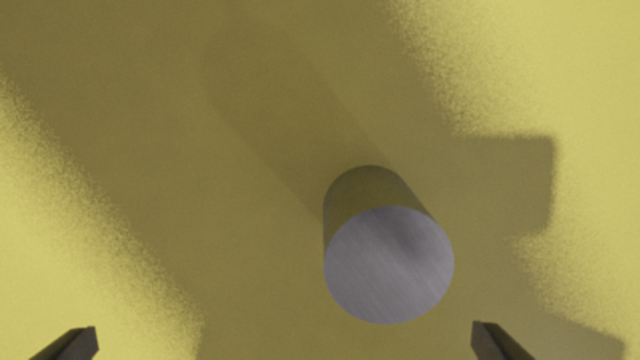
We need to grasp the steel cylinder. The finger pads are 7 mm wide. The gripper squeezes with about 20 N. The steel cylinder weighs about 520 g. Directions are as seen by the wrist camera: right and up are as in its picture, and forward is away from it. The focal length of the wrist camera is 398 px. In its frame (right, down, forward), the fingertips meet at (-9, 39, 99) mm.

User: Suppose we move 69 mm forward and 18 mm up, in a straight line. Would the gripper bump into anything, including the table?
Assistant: Yes

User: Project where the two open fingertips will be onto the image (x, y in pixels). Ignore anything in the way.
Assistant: (189, 229) and (408, 226)

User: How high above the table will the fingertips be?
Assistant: 7 mm

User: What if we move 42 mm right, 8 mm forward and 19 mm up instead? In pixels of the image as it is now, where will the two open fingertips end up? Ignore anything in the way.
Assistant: (271, 255) and (615, 251)

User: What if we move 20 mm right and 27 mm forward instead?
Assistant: (207, 303) and (500, 299)

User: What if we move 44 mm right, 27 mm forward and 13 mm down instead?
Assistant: (284, 345) and (576, 341)

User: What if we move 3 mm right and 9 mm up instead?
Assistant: (111, 299) and (483, 295)

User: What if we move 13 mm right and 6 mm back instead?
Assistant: (138, 347) and (535, 342)

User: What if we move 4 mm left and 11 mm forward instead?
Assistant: (106, 321) and (441, 317)
